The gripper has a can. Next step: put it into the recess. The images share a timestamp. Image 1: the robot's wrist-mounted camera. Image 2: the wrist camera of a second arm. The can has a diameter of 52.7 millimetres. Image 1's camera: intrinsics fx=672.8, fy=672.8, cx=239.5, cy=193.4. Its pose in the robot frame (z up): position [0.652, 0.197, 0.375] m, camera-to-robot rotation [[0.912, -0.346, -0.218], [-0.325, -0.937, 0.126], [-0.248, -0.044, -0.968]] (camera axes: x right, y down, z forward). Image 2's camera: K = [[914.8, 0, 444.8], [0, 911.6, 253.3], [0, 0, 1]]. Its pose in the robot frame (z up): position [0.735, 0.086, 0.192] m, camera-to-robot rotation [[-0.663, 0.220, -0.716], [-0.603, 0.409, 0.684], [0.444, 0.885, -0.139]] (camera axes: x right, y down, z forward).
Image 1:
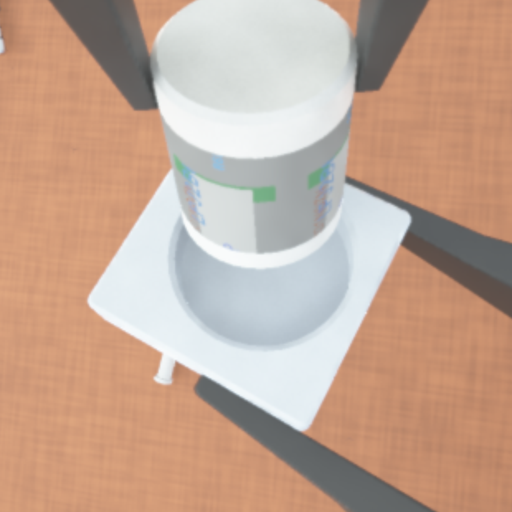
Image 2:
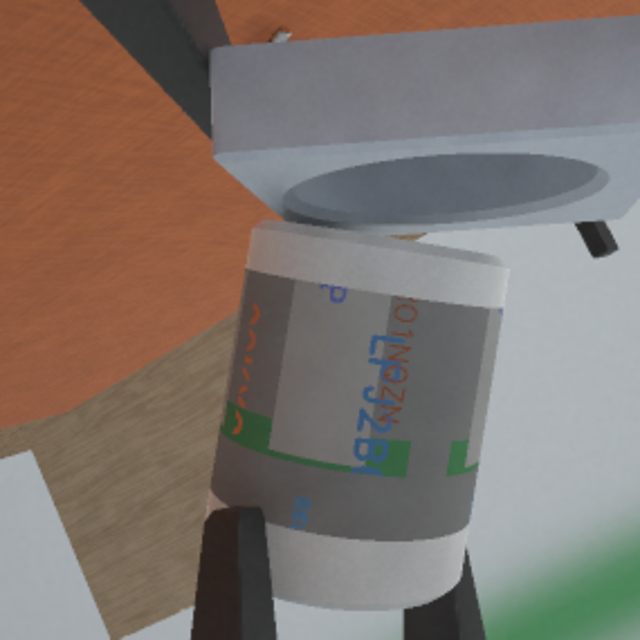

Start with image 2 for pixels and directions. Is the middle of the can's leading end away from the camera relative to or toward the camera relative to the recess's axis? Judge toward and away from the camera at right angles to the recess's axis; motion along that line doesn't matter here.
away
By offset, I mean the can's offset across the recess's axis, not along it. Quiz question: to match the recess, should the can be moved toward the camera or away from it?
Toward it
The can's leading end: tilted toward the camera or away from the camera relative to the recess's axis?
toward
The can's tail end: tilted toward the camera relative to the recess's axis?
no
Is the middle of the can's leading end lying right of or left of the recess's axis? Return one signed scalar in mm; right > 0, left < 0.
-13.1
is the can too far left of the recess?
yes
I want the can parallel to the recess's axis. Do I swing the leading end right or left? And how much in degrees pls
left, 13°
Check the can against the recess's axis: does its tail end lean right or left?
left
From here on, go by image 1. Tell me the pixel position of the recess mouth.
(263, 254)
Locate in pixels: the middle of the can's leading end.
(261, 202)
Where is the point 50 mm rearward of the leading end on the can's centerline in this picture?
(255, 93)
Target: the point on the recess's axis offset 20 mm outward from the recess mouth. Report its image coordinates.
(261, 234)
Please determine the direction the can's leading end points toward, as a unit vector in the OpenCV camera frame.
[0.06, 0.61, 0.79]
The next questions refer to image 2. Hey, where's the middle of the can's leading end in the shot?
(383, 238)
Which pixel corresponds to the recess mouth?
(446, 195)
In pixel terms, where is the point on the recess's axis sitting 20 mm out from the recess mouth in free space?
(453, 295)
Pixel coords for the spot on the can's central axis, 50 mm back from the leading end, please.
(344, 480)
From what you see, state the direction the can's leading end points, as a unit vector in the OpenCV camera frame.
[0.16, -0.99, 0.01]
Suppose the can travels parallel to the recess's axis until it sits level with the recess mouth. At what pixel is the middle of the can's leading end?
(381, 207)
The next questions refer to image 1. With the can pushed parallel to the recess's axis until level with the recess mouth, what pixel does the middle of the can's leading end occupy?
(261, 210)
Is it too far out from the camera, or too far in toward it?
Too far out from the camera, 15.6 mm.
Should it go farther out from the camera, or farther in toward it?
Farther in toward the camera, 15.6 mm.
